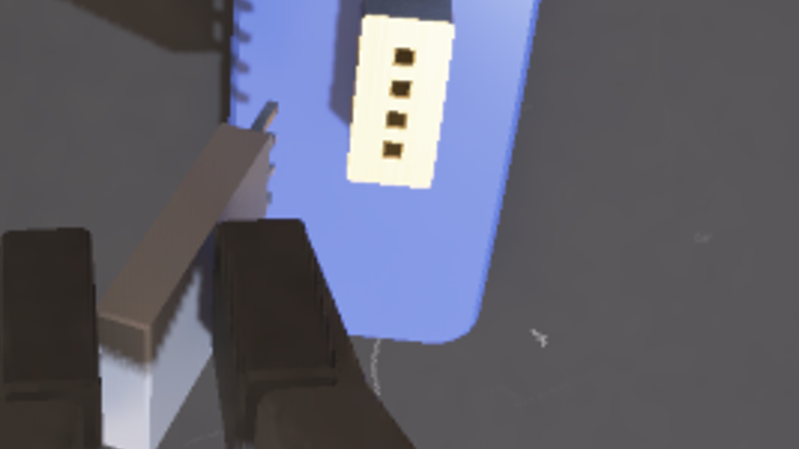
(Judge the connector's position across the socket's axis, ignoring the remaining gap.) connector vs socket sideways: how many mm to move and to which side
11.6 mm, right
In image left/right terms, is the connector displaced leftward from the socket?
Yes
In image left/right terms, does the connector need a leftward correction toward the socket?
No
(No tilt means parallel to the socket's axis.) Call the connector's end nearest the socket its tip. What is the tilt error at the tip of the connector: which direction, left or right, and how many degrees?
Right, 16.0°
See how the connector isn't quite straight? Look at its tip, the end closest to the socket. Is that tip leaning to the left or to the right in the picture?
Right
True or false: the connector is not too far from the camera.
False
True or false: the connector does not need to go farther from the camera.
True
